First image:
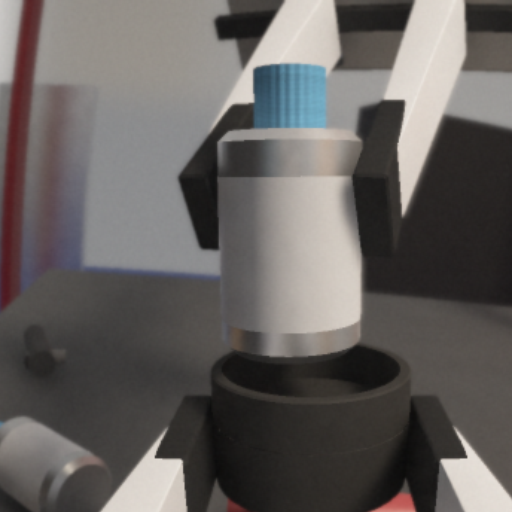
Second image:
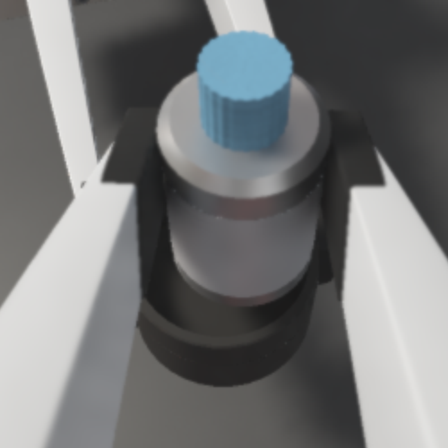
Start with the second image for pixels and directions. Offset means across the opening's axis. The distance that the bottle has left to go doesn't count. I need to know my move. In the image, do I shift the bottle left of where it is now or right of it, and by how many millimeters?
Left of it, 4.1 mm
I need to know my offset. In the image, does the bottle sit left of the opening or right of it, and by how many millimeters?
Right of it, 4.1 mm
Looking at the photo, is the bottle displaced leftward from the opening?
No
